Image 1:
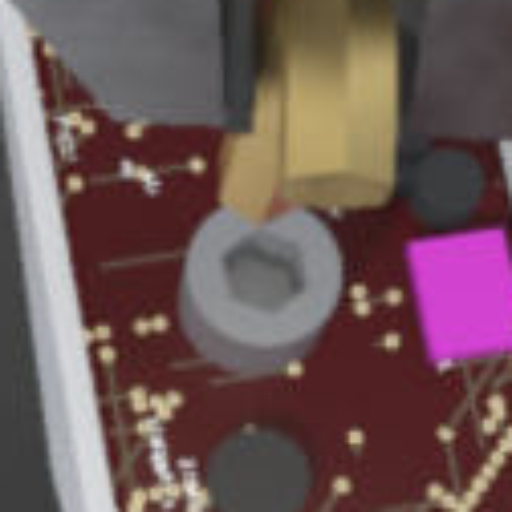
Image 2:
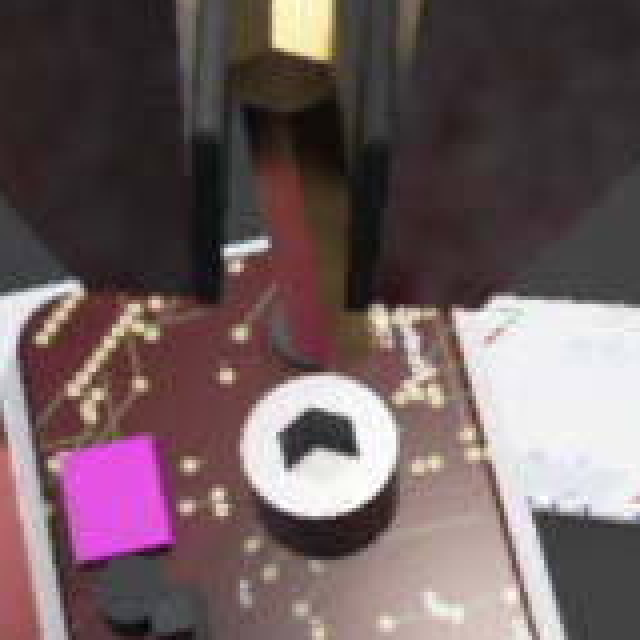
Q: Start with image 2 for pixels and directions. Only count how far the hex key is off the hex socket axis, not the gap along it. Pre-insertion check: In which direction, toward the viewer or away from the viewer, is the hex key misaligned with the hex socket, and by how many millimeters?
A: Toward the viewer, 0.8 mm
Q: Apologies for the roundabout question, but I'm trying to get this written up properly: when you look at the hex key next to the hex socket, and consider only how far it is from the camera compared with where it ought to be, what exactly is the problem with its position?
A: It's too close to the camera
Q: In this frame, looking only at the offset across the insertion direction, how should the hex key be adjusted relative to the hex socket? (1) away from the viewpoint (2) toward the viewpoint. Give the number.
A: 1
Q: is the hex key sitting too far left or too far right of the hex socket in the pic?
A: too far right
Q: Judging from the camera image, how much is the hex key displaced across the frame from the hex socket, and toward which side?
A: 2.1 mm toward the right
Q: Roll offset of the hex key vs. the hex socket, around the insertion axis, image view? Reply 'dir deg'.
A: cw 12.5
